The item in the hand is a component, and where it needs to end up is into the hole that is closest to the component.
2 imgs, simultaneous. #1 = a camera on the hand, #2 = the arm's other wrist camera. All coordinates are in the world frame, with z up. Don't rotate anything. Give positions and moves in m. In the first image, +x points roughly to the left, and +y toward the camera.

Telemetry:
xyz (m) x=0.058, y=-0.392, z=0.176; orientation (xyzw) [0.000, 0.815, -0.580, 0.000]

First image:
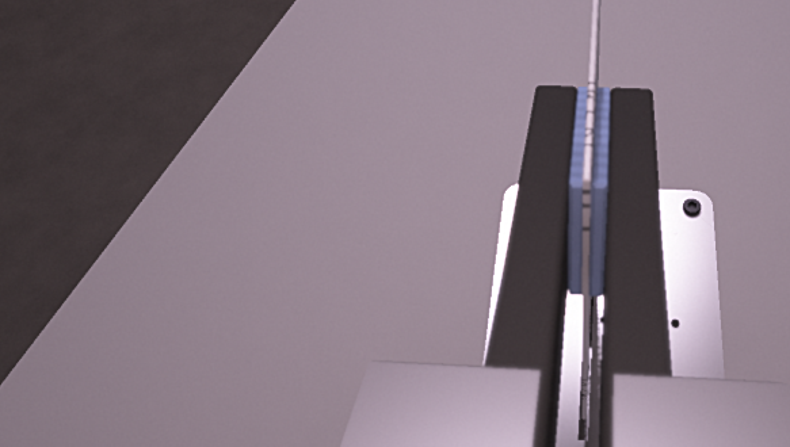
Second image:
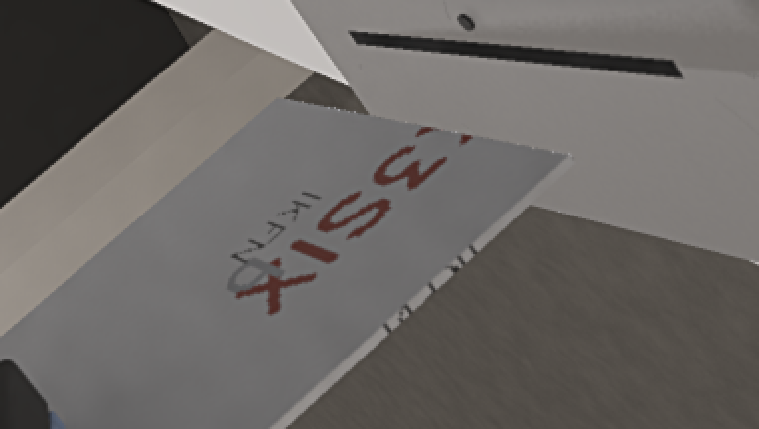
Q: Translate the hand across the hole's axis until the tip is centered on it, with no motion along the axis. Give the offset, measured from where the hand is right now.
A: x=0.000, y=0.000, z=0.000

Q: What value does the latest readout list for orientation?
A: [0.000, 0.815, -0.580, 0.000]
